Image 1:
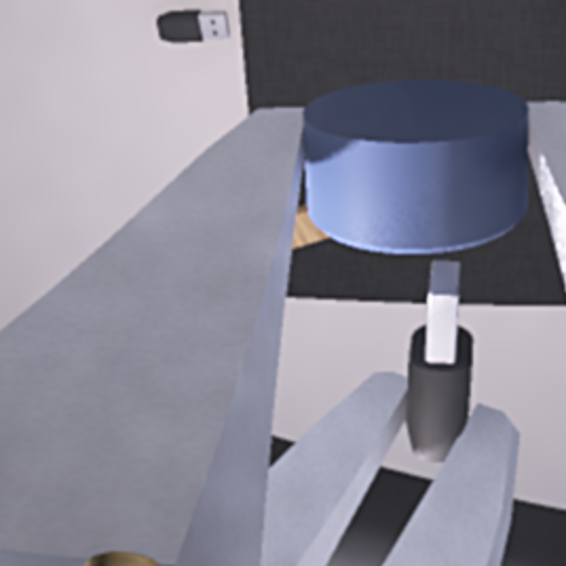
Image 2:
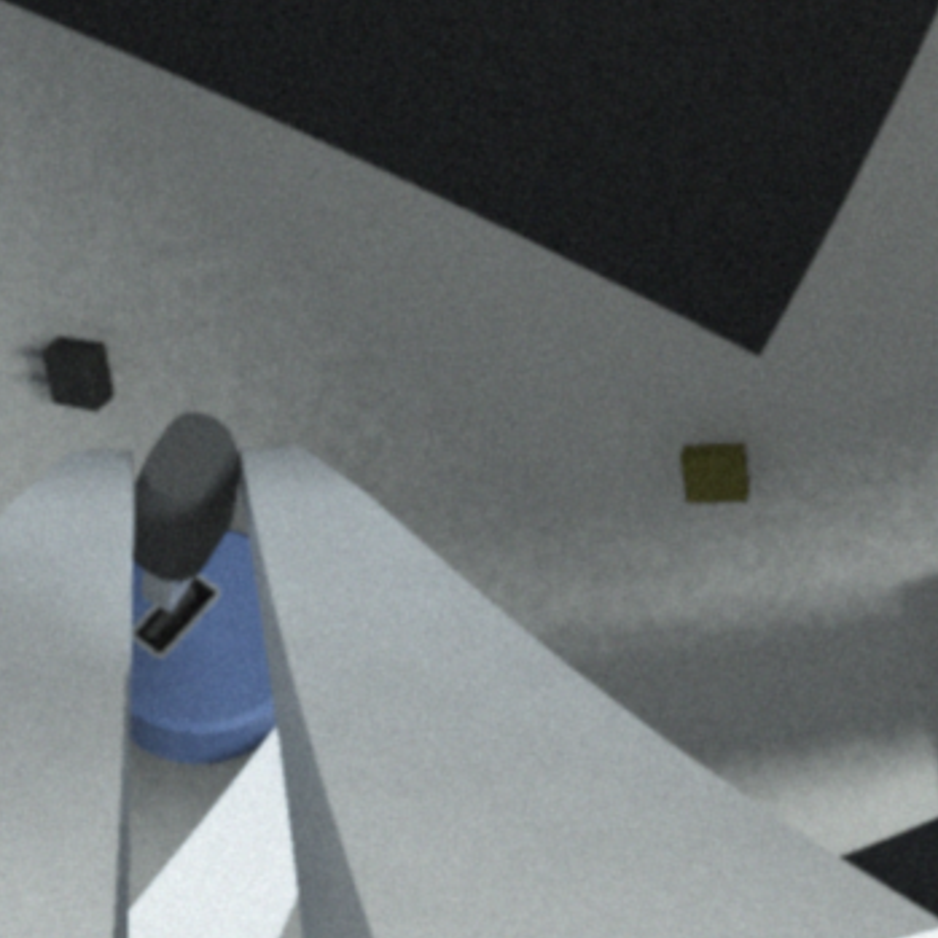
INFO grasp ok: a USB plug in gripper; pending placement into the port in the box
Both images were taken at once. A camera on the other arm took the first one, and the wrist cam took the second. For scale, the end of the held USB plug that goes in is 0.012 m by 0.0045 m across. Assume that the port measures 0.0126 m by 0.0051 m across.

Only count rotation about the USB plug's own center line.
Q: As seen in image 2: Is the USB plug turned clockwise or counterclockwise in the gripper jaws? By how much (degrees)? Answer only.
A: clockwise, 31.4 degrees

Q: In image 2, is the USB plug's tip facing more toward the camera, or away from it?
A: away
